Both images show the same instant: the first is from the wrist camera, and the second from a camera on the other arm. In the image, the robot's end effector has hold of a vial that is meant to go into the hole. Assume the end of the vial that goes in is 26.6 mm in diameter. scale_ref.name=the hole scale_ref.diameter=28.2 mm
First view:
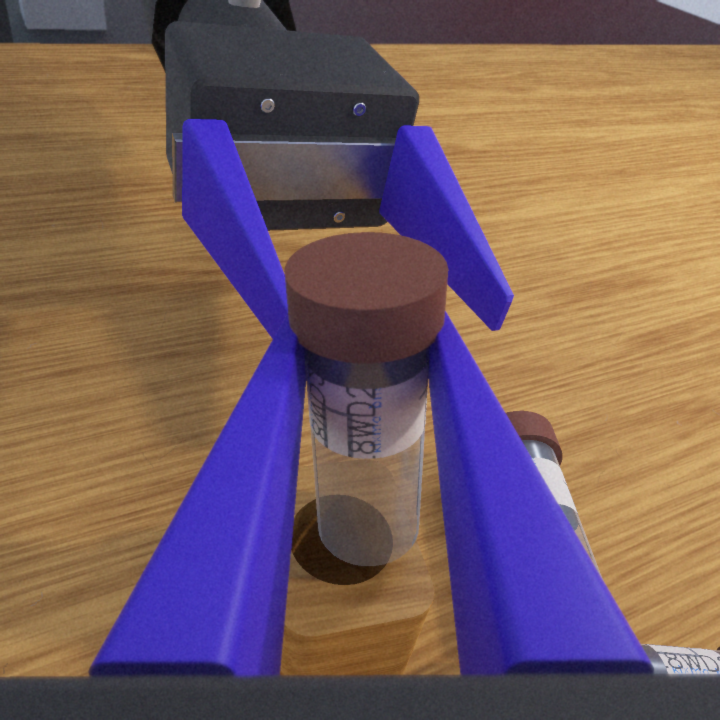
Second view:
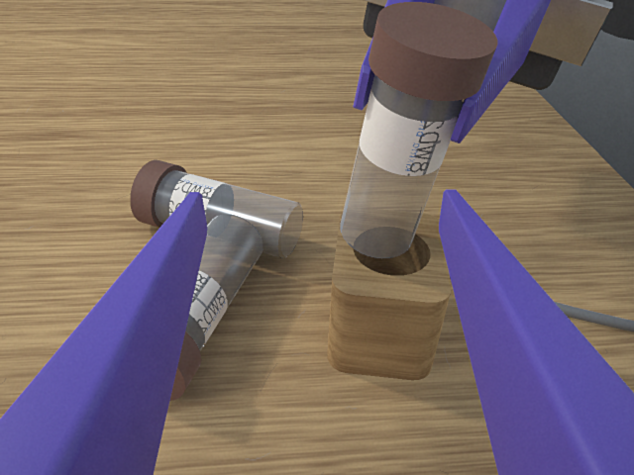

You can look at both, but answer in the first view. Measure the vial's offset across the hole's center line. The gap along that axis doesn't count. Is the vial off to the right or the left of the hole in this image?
The right
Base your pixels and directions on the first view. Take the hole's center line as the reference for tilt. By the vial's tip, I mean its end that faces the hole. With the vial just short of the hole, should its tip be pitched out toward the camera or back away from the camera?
Back away from the camera
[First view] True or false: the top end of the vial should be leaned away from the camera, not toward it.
False
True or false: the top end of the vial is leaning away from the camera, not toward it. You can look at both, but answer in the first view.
True
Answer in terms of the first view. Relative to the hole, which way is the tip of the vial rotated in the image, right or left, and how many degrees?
Right, 9.1 degrees
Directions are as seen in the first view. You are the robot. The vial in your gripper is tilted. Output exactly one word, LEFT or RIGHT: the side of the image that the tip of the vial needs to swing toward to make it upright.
LEFT
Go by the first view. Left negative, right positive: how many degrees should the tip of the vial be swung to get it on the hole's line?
-9.1°
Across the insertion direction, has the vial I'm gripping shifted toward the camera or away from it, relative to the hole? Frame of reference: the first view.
It has shifted away from the camera.
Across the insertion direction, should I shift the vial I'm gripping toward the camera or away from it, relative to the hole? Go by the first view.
I should shift it toward the camera.
